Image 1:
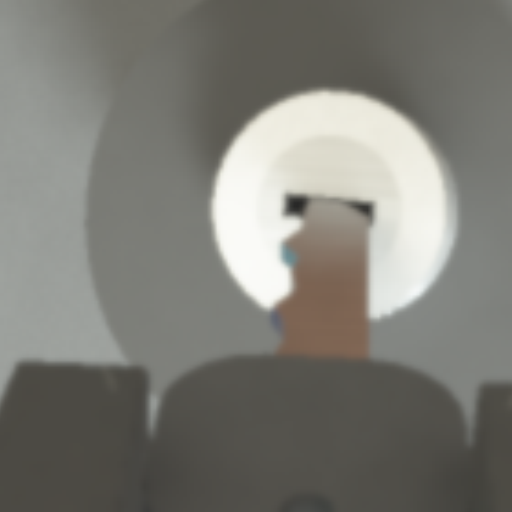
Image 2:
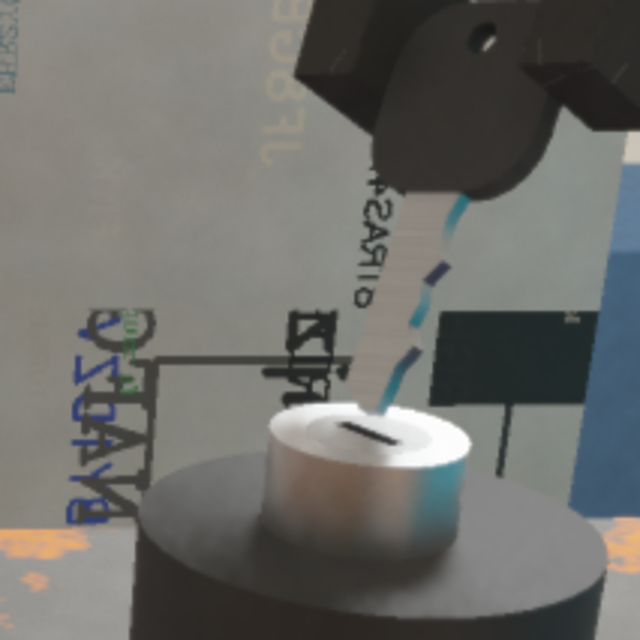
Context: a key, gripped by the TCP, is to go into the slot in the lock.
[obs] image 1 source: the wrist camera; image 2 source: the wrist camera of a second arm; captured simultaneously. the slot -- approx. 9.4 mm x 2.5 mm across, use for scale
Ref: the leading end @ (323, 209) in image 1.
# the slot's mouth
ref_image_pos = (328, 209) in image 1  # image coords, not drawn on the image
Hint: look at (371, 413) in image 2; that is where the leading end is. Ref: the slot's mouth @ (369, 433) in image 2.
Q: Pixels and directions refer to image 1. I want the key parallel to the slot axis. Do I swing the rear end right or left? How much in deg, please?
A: 8° left

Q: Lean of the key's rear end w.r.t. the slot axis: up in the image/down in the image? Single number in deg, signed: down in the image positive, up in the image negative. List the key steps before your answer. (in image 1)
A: Leading end at (323, 209)
30 mm back along its center line: (314, 390)
If it were straight, that would be at (251, 203)
The difference has a component of 188.5 px down in the image
At about 12.36 px/mm, that's 188.5 / 12.36 = 15.3 mm
Its rear end leans asin(15.3 / 30) = 31° that way, so its leading end points up in the image
So: 31

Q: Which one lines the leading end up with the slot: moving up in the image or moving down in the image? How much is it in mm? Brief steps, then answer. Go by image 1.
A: Leading end at (323, 209), slot at (328, 209)
Gap along the axis ≈ 2.5 mm
Pushed straight in, it lands at (328, 209)
Its miss has a component of 0.0 px down in the image
Scale that way ≈ 9.97 px/mm
Offset = 0.0 / 9.97 = 0.0 mm
So: 0.0 mm
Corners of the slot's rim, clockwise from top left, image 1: (284, 192), (376, 201), (373, 226), (281, 216)
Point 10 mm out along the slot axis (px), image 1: (308, 207)
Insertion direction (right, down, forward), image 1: [0.11, -0.01, 0.99]
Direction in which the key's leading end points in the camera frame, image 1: [-0.04, -0.52, 0.85]
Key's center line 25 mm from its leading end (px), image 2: (434, 214)
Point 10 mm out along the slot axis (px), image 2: (378, 351)
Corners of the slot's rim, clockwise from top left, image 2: (333, 424), (348, 421), (405, 443), (390, 446)
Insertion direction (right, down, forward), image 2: [-0.07, 0.90, 0.42]
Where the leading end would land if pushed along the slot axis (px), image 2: (369, 433)

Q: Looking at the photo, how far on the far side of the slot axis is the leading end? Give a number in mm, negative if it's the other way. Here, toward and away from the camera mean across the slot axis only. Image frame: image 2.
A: 0.0

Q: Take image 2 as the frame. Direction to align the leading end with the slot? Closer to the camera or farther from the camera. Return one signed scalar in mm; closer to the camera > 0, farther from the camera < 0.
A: 0.0
